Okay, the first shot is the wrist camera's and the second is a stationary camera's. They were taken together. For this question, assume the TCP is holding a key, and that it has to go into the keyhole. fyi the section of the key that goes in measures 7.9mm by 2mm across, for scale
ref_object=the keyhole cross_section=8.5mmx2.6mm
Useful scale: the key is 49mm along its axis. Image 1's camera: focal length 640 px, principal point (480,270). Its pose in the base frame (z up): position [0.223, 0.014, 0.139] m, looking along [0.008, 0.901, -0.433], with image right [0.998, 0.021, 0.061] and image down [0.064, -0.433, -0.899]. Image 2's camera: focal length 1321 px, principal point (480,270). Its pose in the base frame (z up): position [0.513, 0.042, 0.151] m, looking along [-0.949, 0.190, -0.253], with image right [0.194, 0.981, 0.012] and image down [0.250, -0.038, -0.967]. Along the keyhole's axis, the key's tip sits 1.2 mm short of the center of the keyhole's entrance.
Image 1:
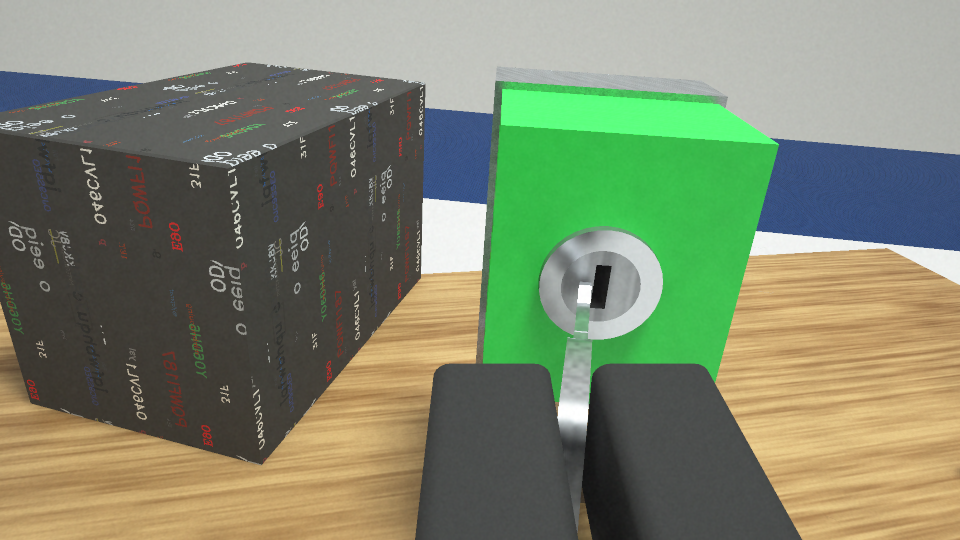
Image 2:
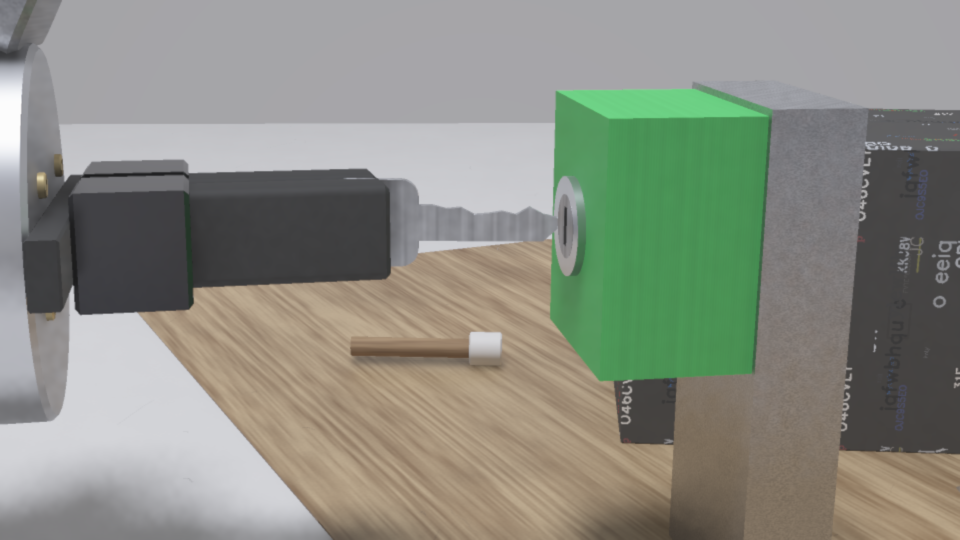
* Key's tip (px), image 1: (585,288)
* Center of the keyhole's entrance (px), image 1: (600,287)
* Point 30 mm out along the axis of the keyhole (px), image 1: (630,390)
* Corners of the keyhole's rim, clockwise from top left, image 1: (596,264), (611,265), (604,308), (589,307)
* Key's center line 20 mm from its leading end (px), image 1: (579,349)
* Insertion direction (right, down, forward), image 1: [0.04, -0.43, 0.90]
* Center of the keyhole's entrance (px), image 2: (565,226)
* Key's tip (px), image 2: (557,222)
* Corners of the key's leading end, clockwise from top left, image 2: (556,216), (557,218), (557,228), (556,227)
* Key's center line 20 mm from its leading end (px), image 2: (464,222)
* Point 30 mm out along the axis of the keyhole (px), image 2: (426,230)
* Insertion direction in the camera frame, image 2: [0.98, -0.03, 0.17]
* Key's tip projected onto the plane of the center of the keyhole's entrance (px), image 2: (562,222)
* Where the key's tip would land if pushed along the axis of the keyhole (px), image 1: (584,285)
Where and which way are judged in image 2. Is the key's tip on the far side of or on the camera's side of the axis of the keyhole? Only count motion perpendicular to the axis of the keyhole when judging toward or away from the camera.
Far side
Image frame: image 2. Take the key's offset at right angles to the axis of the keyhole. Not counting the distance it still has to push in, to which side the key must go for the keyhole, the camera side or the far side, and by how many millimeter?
To the camera side, 3 mm.
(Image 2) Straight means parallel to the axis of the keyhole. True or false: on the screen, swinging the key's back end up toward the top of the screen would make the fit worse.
True
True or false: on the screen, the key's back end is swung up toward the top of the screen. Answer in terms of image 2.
True
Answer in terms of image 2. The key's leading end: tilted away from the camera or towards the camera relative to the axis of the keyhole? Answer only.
Towards
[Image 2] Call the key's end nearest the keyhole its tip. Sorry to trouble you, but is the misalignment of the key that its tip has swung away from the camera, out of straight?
No
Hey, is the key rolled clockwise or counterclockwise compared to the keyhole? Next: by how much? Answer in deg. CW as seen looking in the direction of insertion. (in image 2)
4° counterclockwise
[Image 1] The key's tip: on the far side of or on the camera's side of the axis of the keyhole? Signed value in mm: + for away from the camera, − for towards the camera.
-1
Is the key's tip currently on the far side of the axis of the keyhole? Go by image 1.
No
